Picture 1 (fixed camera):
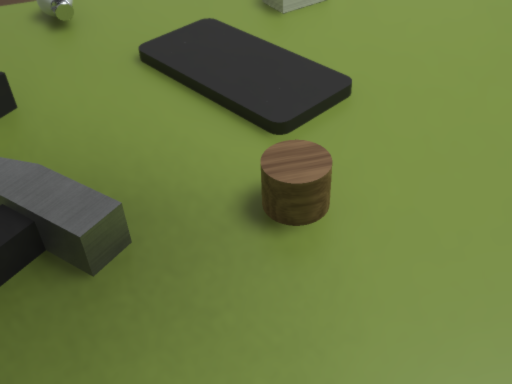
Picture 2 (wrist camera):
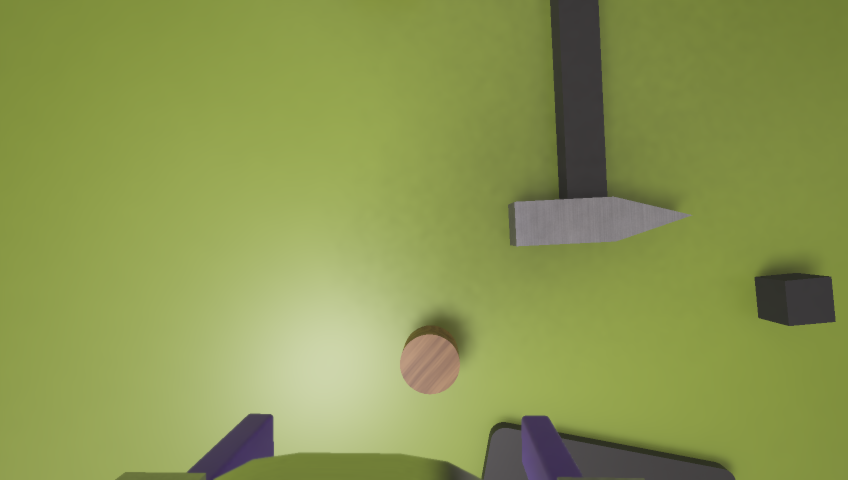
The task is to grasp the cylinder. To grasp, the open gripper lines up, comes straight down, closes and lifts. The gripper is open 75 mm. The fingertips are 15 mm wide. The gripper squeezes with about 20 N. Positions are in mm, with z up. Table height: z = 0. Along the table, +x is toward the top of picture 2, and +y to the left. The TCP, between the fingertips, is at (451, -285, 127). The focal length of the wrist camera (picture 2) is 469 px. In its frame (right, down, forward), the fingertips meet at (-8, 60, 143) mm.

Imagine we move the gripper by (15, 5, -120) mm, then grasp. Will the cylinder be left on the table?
Yes.

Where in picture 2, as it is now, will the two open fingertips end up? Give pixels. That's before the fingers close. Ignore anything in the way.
(341, 317) and (475, 317)

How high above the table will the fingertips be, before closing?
7 mm
